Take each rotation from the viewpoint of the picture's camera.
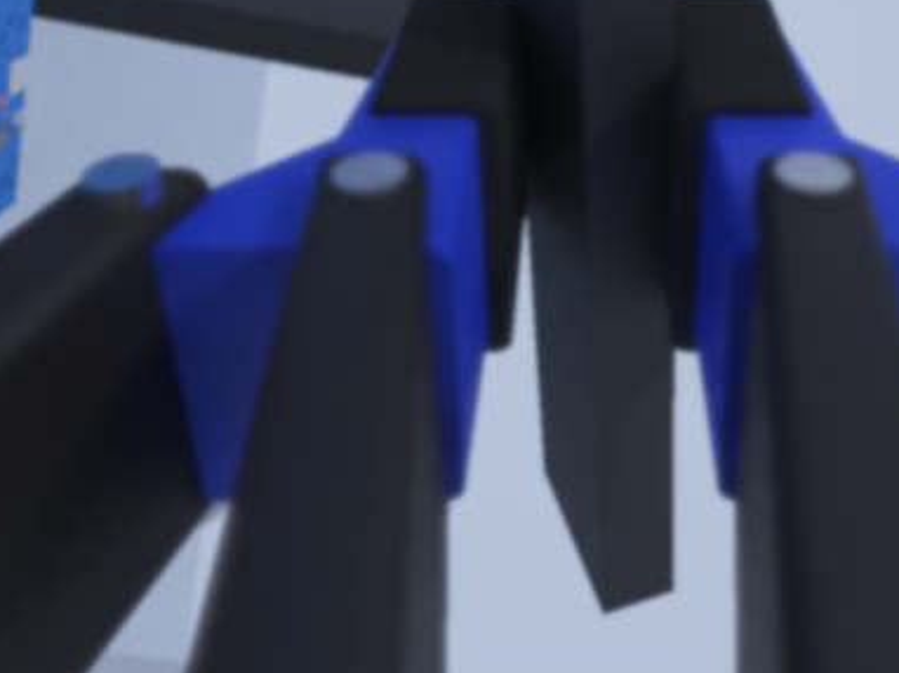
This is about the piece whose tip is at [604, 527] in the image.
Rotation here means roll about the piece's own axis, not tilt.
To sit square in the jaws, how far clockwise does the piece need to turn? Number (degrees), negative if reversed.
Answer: 19
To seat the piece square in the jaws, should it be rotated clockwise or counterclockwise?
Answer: Clockwise
